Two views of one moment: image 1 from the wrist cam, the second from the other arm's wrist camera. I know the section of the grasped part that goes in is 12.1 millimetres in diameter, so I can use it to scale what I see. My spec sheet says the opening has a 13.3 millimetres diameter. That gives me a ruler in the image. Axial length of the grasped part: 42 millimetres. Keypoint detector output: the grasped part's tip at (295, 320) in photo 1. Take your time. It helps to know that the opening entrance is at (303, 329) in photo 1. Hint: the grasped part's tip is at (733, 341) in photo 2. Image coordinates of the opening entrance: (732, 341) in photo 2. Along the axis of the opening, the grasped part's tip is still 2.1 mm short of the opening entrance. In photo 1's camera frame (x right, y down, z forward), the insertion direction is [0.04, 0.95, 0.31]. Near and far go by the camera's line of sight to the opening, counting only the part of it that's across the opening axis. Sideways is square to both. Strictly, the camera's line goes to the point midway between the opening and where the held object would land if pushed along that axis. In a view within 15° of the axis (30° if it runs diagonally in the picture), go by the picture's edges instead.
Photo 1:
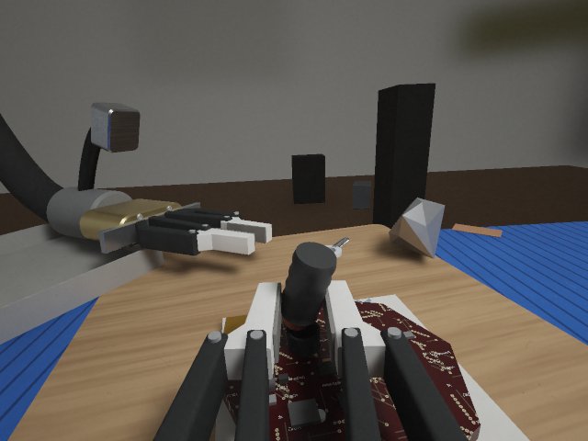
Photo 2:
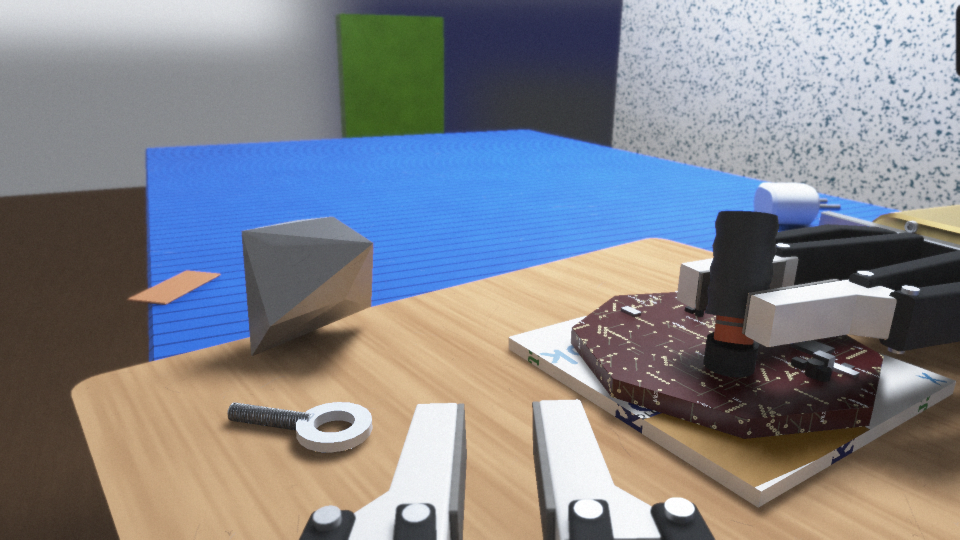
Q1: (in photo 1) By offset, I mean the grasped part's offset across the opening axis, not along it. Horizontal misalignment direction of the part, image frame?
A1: left
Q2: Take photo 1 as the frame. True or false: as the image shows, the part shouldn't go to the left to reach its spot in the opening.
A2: True
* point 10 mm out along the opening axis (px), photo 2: (736, 313)
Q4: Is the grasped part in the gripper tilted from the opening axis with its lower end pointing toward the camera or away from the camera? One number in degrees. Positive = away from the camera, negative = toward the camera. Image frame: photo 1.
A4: +13
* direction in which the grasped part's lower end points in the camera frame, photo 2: [-0.11, 0.99, 0.01]
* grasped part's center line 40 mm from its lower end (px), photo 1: (315, 258)
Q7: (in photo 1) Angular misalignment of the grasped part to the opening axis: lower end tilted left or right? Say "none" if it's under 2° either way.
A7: left
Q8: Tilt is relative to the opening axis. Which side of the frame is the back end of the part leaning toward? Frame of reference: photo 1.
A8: Right
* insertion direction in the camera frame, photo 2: [-0.01, 0.95, 0.32]
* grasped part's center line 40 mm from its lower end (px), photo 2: (746, 220)
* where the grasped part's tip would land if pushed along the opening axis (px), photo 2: (732, 347)
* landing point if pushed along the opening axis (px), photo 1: (295, 324)
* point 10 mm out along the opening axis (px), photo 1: (302, 311)
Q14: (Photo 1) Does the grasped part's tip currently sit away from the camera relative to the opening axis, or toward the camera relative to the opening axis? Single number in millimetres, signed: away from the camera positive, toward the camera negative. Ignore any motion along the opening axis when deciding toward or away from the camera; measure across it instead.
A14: +3.8
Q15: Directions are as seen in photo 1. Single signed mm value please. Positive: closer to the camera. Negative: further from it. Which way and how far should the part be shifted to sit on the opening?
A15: 3.8
